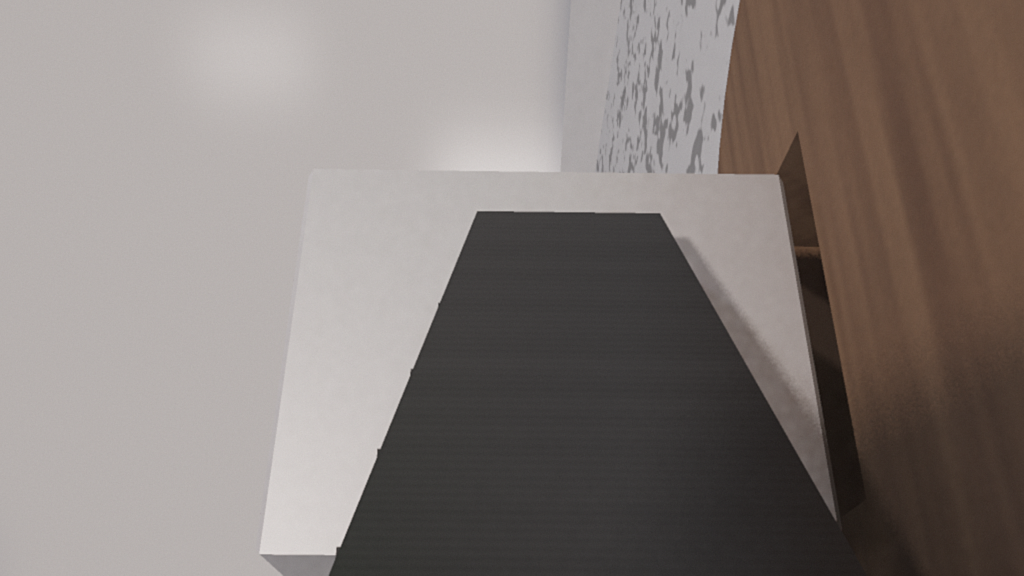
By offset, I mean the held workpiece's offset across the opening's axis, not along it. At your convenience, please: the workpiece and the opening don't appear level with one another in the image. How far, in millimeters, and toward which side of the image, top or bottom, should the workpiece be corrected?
Toward the top, 4 mm

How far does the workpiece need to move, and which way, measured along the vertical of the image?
4 mm toward the top

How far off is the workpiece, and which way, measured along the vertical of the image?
4 mm toward the bottom

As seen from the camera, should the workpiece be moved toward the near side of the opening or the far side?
far
